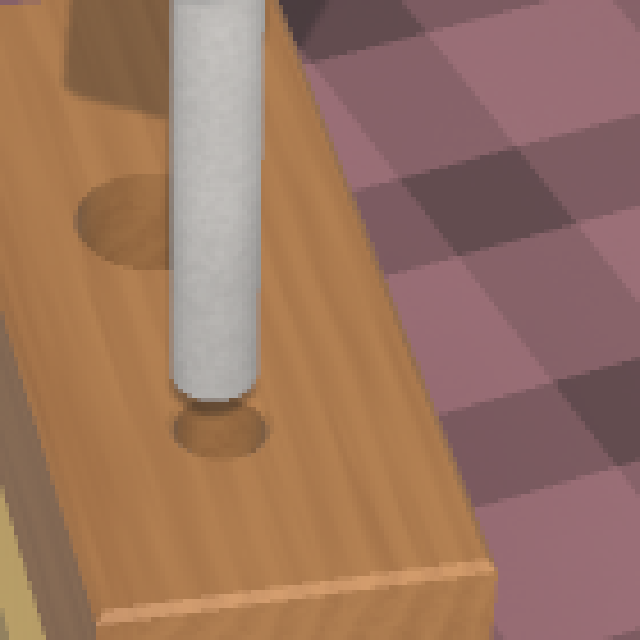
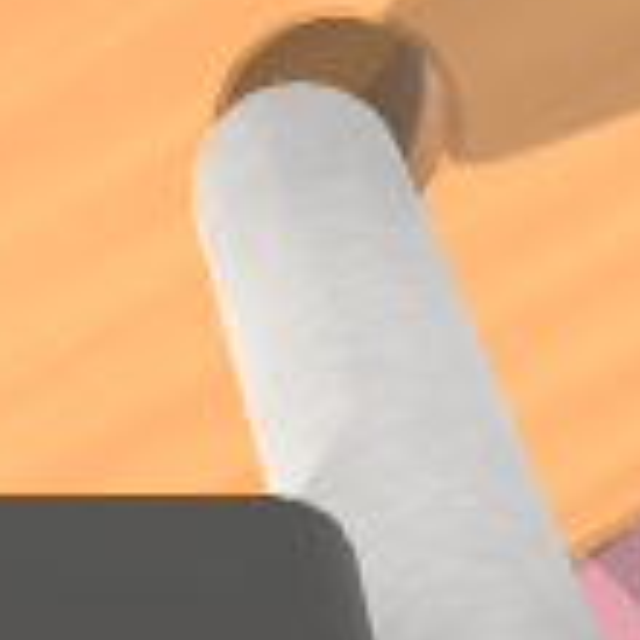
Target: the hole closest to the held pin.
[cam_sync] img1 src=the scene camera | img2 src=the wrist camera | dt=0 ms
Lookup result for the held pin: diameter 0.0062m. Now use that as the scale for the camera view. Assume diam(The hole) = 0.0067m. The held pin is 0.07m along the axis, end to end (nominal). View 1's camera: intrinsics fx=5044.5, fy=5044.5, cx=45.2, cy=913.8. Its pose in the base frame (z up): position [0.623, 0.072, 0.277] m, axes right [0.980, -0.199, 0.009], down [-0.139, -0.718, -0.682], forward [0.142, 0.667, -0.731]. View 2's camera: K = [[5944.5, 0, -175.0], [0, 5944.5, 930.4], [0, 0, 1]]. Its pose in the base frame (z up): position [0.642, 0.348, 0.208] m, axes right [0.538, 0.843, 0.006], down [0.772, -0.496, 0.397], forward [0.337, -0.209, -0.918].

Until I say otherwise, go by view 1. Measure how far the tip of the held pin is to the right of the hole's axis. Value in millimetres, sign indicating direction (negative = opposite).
-0.6
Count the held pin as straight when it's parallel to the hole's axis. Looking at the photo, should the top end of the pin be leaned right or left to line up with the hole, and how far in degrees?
Right, 1.5°
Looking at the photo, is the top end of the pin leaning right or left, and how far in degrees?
Left, 1.5°
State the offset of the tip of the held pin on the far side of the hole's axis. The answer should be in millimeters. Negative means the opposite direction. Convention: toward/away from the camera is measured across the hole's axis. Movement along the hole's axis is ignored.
-1.6
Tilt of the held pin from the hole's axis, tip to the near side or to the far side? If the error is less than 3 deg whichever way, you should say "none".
none
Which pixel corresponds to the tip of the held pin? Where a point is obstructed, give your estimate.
(214, 372)
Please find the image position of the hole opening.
(220, 424)
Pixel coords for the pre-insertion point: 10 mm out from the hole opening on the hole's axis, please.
(224, 317)
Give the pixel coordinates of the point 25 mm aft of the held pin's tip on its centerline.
(217, 84)
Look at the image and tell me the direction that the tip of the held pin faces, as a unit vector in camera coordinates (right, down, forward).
[0.02, 0.69, 0.72]
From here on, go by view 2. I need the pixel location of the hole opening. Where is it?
(337, 130)
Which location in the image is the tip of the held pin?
(297, 187)
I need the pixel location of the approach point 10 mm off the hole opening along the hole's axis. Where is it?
(367, 227)
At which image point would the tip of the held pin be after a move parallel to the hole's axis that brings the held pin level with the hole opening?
(280, 128)
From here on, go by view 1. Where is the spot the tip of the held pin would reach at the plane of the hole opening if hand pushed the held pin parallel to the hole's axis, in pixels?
(211, 438)
